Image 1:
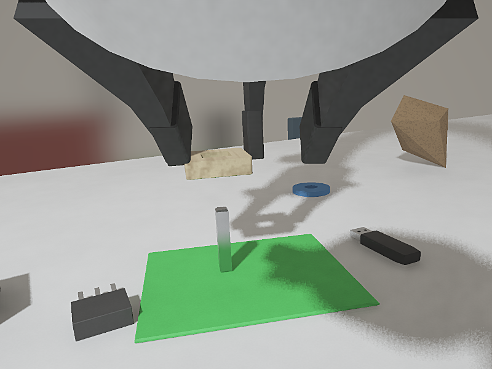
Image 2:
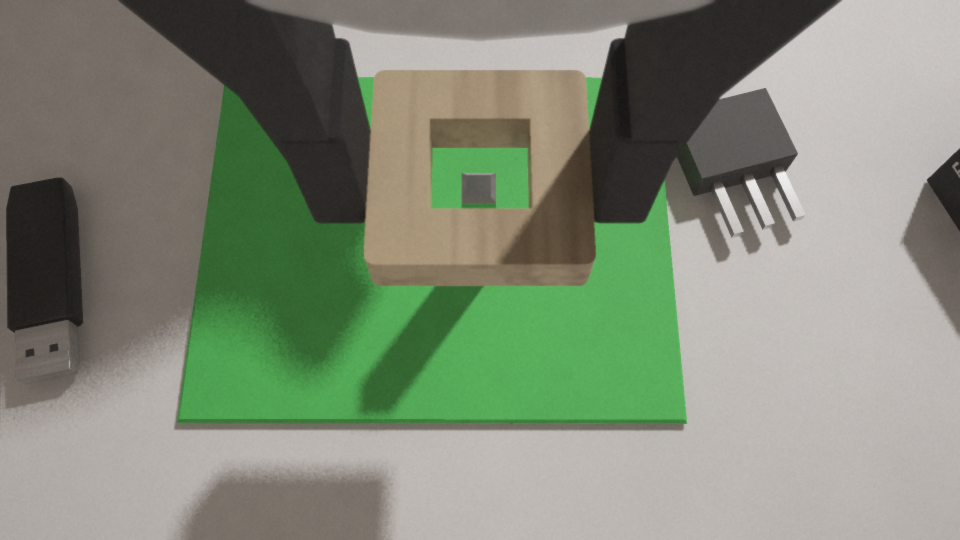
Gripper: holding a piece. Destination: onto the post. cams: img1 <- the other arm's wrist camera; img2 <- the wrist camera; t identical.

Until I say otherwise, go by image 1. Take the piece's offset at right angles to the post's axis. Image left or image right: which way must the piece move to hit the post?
Image right
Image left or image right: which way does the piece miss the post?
Image left
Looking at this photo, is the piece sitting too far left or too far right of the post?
It's sitting too far left.
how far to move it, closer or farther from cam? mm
closer, 11.0 mm
